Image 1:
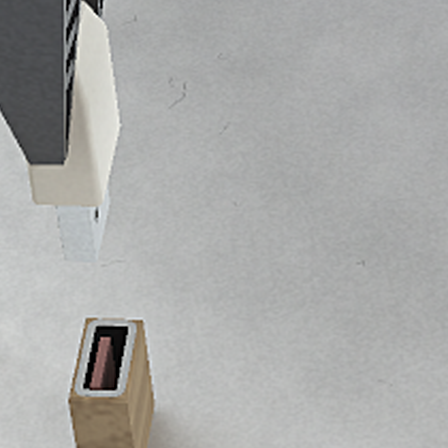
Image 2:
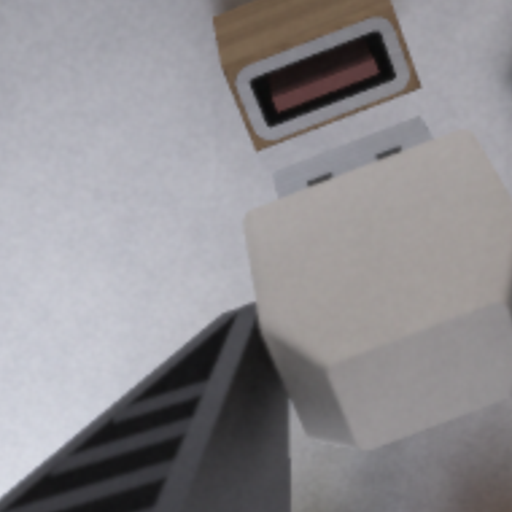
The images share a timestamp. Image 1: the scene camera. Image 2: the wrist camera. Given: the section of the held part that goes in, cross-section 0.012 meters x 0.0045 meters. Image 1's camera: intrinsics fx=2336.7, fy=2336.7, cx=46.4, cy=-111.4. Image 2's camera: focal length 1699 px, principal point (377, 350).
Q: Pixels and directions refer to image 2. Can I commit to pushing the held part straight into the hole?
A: Yes. It's lined up and straight, so guide it straight in.
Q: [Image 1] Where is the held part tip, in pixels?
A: (87, 231)
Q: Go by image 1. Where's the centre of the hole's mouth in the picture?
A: (106, 357)
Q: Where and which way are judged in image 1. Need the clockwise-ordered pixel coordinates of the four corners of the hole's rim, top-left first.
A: (95, 325), (129, 326), (116, 391), (82, 389)
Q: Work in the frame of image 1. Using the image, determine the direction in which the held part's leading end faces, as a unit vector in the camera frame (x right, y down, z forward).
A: [0.12, 0.82, 0.57]
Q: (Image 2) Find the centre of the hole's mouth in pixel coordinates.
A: (323, 79)
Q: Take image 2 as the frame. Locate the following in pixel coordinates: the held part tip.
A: (355, 169)
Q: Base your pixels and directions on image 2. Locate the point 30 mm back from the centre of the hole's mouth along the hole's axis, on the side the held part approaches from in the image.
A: (366, 197)
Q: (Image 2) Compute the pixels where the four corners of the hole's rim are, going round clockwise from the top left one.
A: (247, 79), (379, 28), (397, 78), (267, 128)
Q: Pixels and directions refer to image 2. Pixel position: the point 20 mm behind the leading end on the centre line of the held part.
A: (393, 271)
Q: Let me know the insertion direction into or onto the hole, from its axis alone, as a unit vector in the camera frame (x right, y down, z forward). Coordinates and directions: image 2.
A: [-0.13, -0.43, 0.90]
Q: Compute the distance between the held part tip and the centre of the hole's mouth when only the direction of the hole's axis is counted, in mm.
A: 24
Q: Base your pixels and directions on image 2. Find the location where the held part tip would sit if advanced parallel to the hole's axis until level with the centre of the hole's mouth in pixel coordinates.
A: (322, 77)
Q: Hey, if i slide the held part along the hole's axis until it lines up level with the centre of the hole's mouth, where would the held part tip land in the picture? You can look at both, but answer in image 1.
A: (106, 357)
